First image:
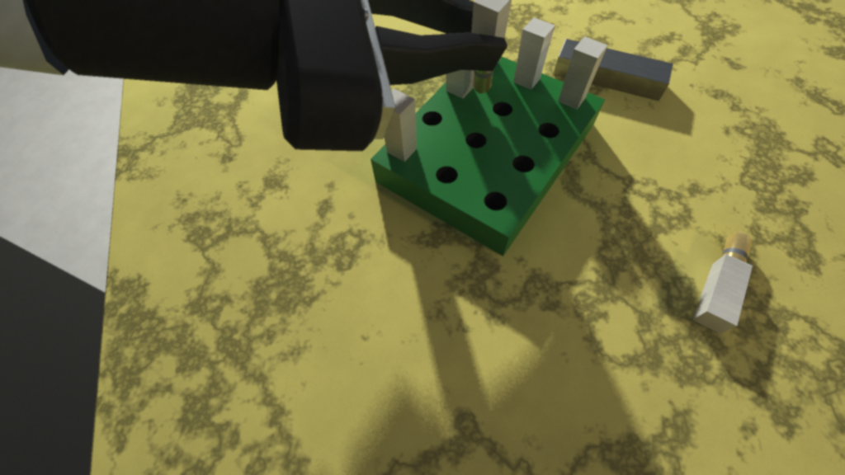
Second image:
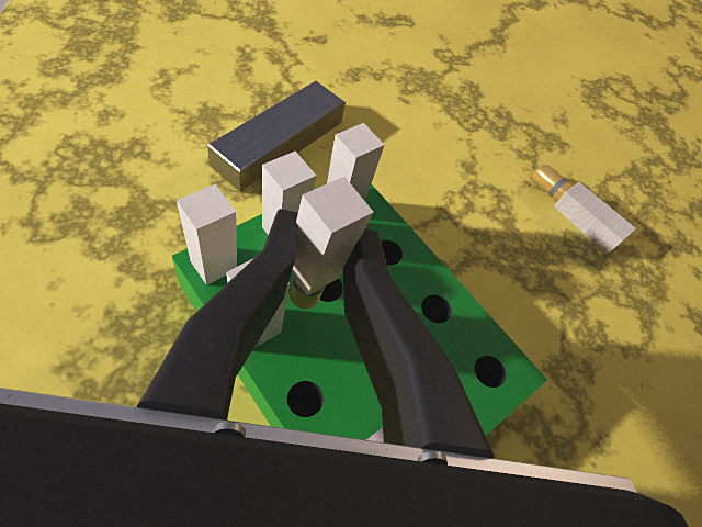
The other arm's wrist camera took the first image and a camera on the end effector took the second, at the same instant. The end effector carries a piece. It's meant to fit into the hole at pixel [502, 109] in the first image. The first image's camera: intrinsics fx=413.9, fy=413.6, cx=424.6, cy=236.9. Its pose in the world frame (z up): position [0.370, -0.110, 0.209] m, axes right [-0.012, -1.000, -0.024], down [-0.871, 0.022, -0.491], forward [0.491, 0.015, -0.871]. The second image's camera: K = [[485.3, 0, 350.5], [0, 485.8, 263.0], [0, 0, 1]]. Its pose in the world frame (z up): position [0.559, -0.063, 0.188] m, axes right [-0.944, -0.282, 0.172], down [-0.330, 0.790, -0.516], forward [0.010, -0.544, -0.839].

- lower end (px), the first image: [481, 88]
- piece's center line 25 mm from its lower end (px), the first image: [485, 54]
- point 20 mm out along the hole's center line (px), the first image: [507, 82]
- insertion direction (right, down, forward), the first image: [0.02, 0.49, 0.87]
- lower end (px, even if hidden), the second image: [303, 298]
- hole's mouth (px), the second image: [327, 287]
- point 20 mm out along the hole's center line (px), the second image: [334, 261]
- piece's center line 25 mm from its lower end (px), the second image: [315, 264]
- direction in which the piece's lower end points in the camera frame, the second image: [-0.24, 0.49, 0.84]
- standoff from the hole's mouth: 11 mm
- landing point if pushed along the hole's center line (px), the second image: [300, 311]
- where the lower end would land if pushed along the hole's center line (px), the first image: [479, 102]
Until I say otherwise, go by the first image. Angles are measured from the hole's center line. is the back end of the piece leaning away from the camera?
no
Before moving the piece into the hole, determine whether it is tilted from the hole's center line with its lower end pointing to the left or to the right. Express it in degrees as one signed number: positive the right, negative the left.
-1
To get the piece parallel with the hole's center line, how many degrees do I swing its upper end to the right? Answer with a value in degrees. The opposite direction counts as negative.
-1
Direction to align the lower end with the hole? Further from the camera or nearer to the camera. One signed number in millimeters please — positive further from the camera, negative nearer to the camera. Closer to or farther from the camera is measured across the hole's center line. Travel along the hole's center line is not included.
-3
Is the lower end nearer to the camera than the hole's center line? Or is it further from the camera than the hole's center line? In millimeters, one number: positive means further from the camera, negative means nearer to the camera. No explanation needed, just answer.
3
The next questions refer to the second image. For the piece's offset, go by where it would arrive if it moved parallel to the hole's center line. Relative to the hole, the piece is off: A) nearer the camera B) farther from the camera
A
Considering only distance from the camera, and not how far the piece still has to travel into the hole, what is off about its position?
It is too close to the camera
